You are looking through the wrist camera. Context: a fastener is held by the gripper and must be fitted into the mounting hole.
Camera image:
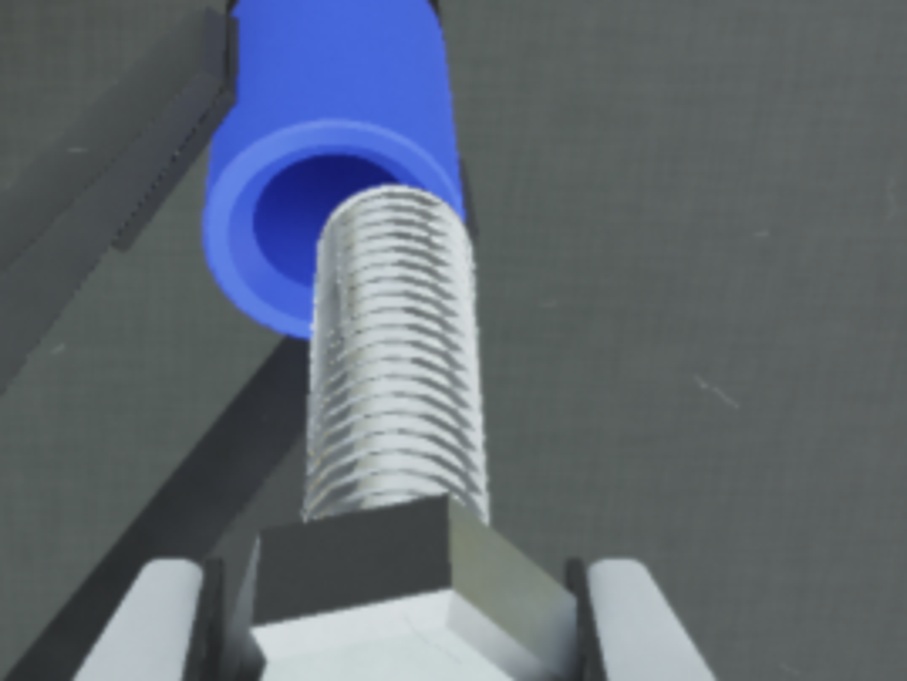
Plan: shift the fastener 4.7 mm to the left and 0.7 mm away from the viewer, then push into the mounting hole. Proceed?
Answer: Yes. It's already straight, so go ahead.

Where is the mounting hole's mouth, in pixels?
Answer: [334, 236]

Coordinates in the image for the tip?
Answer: [394, 247]

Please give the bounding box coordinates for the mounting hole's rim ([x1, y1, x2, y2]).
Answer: [252, 166, 415, 303]

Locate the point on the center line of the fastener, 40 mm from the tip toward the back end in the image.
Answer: [395, 613]

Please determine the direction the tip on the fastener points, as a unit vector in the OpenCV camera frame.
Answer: [0.00, -0.43, 0.90]

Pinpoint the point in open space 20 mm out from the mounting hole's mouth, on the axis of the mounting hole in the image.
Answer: [334, 394]

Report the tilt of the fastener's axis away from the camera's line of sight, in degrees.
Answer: 32.1°

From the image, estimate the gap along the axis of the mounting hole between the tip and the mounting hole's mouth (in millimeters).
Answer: 2.9 mm

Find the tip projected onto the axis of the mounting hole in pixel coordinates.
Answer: [334, 256]

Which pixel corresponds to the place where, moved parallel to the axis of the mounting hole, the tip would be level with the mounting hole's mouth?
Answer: [393, 227]
